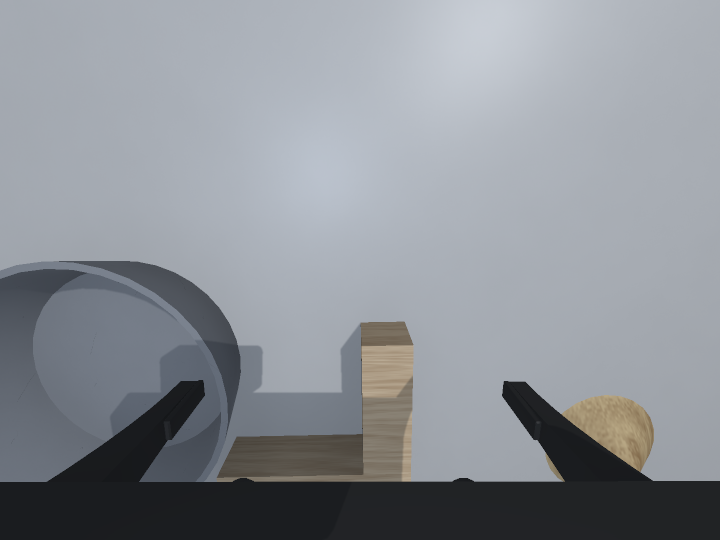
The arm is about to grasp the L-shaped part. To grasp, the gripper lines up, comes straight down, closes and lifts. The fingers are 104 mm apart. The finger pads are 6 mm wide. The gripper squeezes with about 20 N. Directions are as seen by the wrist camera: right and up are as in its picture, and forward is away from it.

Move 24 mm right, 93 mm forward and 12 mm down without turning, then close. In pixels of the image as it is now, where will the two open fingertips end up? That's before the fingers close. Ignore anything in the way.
[312, 354] and [478, 355]

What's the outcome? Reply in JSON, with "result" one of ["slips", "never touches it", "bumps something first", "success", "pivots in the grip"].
{"result": "success"}

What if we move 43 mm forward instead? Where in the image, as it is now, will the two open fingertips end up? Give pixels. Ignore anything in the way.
[246, 355] and [464, 356]

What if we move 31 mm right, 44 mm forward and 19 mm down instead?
[312, 394] and [528, 395]

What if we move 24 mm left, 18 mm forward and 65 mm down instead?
[166, 534] and [425, 533]
